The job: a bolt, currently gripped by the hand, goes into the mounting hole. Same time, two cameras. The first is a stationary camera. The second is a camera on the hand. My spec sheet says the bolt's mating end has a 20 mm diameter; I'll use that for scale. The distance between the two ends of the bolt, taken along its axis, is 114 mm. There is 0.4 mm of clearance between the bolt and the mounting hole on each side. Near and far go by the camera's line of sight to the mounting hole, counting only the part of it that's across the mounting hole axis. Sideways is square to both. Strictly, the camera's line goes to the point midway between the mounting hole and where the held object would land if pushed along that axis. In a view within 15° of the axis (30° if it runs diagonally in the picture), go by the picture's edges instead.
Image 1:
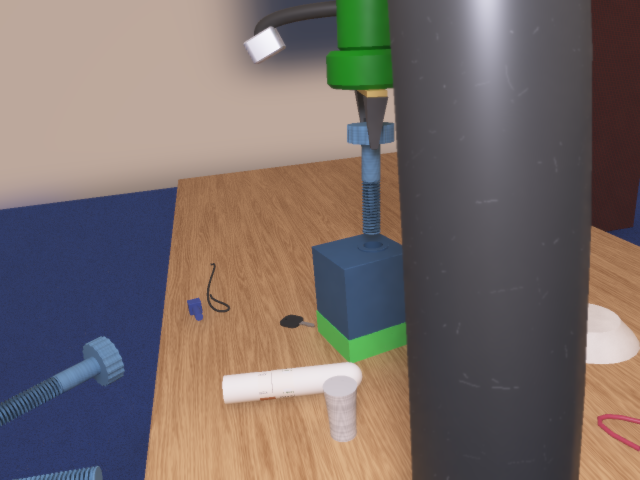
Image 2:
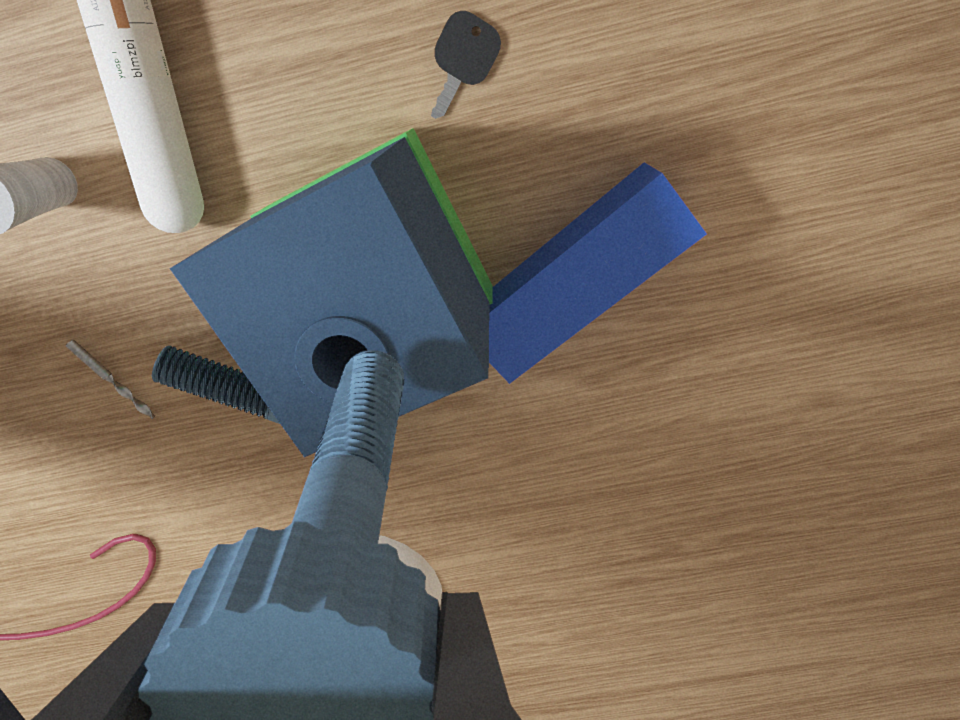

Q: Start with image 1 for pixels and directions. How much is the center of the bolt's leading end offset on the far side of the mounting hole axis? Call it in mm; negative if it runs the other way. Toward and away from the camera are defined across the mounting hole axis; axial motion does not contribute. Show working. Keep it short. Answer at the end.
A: Image 1: tip at [371, 232], mounting hole at [372, 244]
Image 2: tip at [374, 375], mounting hole at [342, 363]
Let g be the gap along the axis, d the offset away from image 1's camera, and s the offset to the right in image 1
s ≈ -0.9 mm
In image 1 it looks 13.7 mm out along the axis: 0.93 g + 0.36 d = 13.7
In image 2 it looks 11.0 mm across the axis (right is positive): 0.9 d + 0.43 s = 11.0
Solving: g = 9.8 mm, d = 12.7 mm
Final answer: 12.7
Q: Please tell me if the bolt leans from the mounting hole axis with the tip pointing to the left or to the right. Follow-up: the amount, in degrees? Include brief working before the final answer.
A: Tip at [371, 232]
50 mm back along its center line: [371, 186]
If it were straight, that would be at [369, 186]
The difference has a component of 1.8 px to the right
At about 0.97 px/mm, that's 1.8 / 0.97 = 1.9 mm
Its back end leans asin(1.9 / 50) = 2° that way, so its tip points to the left
Final answer: 2° left
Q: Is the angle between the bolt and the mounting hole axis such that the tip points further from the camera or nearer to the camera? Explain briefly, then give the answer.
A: If it were straight, the bolt would be seen about 70° from end-on
It's seen about 73° from end-on
Its back end leans 73 - 70 = 3° further from the camera, so its tip points nearer to the camera
Final answer: Nearer
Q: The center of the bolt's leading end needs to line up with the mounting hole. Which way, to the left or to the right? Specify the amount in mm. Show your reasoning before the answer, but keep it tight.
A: Tip at [371, 232], mounting hole at [372, 244]
Gap along the axis ≈ 9.7 mm
Pushed straight in, it lands at [371, 240]
Its miss has a component of 0.9 px to the left
Scale that way ≈ 0.94 px/mm
Offset = 0.9 / 0.94 = 1.0 mm
Final answer: 1.0 mm right
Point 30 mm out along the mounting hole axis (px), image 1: [371, 217]
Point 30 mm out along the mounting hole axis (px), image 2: [320, 406]
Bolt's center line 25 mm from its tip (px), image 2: [364, 417]
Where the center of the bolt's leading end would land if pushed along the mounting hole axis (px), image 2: [379, 363]
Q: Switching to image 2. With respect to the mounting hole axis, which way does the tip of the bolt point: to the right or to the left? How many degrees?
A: 3° left
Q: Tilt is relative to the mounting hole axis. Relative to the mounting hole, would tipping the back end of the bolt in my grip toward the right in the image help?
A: No
